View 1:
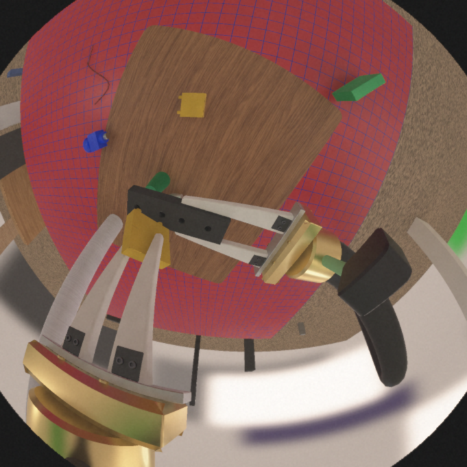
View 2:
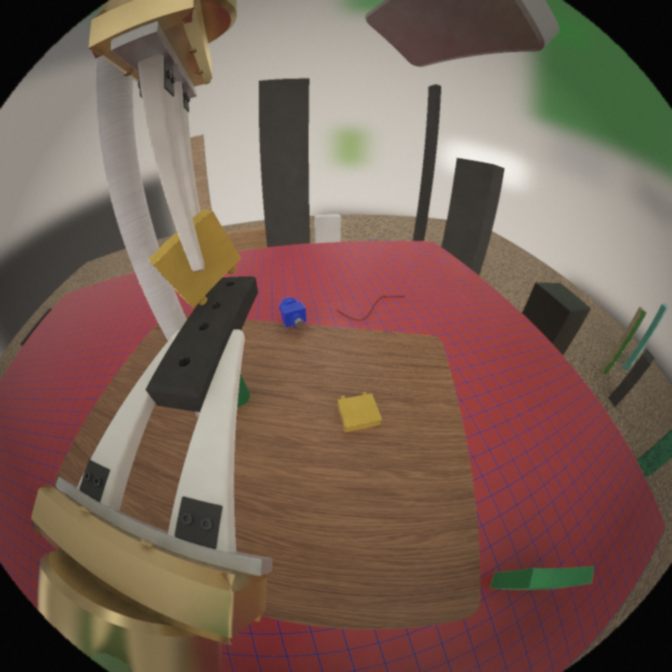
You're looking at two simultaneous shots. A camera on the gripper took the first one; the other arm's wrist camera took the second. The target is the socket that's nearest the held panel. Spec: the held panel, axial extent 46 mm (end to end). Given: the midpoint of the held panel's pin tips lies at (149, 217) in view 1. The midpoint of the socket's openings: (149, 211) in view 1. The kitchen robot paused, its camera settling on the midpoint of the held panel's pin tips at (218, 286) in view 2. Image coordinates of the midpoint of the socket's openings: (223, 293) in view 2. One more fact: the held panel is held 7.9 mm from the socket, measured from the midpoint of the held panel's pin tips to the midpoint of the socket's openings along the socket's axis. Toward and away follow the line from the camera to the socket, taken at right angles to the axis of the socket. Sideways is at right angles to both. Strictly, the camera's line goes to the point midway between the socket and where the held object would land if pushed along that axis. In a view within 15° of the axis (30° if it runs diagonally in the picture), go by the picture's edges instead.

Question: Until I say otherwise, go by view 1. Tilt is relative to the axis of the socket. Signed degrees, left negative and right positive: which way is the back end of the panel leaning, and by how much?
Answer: +22°
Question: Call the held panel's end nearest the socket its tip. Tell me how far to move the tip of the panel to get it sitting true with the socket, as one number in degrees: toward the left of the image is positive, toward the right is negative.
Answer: -22°
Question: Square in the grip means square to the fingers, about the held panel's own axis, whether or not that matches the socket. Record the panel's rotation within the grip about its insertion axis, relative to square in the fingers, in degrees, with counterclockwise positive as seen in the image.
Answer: +29°
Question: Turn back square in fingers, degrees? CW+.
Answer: +29°
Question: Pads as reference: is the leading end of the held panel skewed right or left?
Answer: left
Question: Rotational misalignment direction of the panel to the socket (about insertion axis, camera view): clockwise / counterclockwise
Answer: clockwise
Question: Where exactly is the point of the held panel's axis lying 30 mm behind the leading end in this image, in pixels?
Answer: (147, 243)
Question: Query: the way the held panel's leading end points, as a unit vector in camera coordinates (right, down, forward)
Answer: [-0.23, -0.80, 0.55]
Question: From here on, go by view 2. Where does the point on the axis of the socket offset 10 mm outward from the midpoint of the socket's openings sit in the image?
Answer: (220, 281)
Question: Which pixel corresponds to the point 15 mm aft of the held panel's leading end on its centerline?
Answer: (206, 271)
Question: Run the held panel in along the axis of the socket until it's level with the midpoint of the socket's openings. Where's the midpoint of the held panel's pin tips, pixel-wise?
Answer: (221, 296)
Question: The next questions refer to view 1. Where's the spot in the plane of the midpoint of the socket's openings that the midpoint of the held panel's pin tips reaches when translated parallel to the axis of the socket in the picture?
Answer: (152, 212)
